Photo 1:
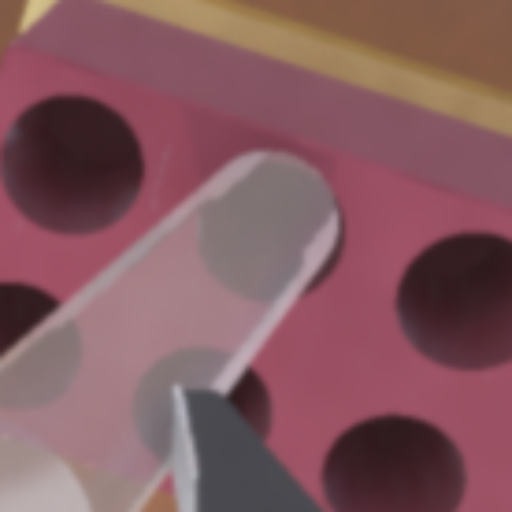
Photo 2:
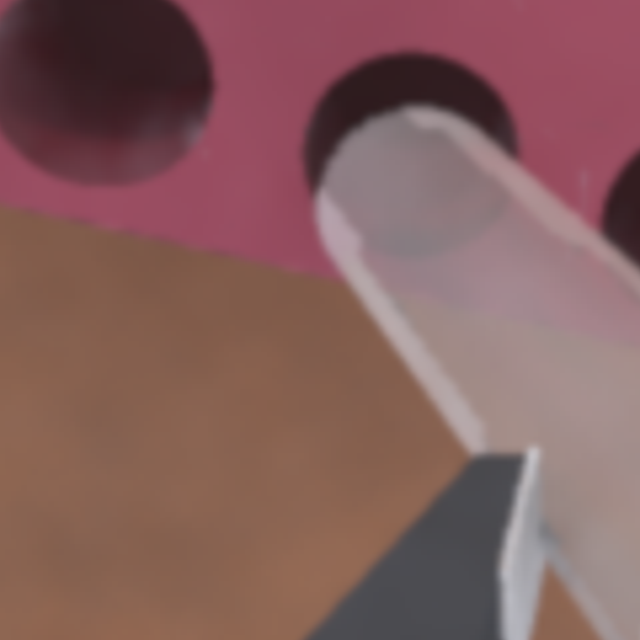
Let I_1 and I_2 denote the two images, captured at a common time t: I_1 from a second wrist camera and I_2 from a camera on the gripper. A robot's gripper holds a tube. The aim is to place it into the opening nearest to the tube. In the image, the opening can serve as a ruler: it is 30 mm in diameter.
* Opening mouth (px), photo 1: (270, 233)
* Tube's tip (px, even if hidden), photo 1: (272, 215)
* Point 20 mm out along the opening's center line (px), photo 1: (269, 266)
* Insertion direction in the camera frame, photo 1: [0.16, -0.30, 0.94]
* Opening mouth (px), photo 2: (412, 156)
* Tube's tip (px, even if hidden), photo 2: (412, 201)
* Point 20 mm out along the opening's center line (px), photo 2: (411, 198)
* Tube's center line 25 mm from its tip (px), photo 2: (461, 255)
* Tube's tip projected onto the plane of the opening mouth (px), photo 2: (412, 192)
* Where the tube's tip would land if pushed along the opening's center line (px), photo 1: (272, 208)
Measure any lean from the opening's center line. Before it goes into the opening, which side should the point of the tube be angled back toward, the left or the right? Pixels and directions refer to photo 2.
It should be angled back toward the right.
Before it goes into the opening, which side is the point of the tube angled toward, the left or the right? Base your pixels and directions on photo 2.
It's angled toward the left.
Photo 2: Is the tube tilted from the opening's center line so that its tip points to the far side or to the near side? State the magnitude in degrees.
1 degree to the far side
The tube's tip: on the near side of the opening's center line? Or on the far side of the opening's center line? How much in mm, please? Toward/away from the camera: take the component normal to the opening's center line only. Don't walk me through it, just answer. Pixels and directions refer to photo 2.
5.3 mm to the far side
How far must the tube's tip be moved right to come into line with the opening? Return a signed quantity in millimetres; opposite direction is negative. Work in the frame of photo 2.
-0.1
